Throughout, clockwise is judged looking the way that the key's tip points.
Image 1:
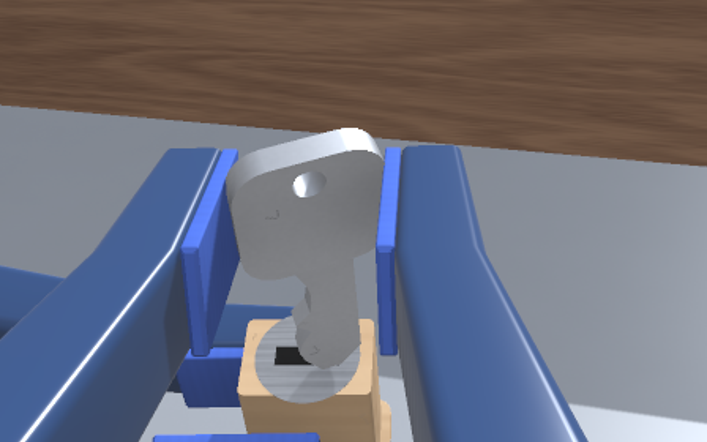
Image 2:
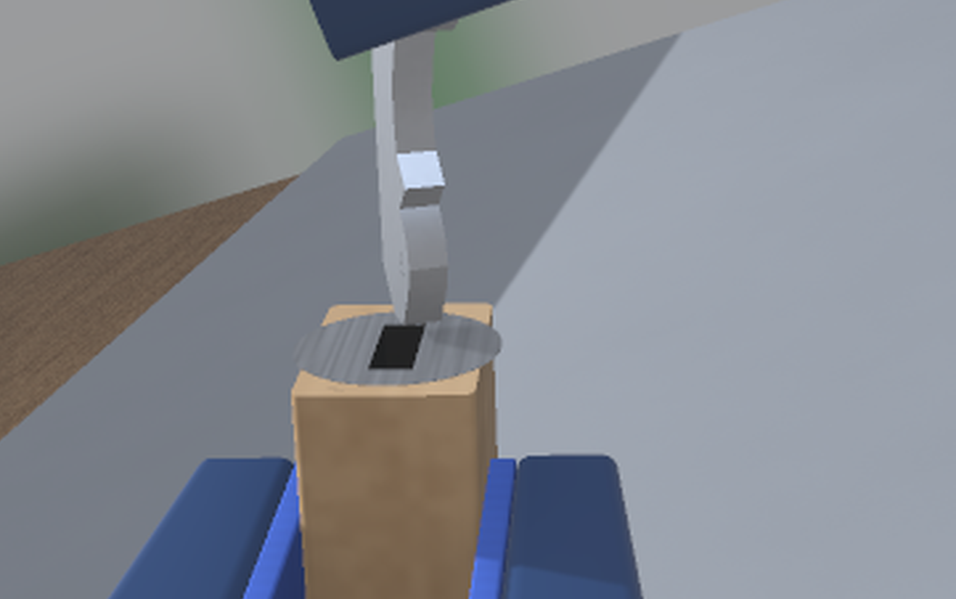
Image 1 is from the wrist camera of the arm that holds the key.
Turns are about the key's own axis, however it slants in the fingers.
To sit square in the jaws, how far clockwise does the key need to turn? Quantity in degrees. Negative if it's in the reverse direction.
20
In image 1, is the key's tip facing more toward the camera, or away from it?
Away
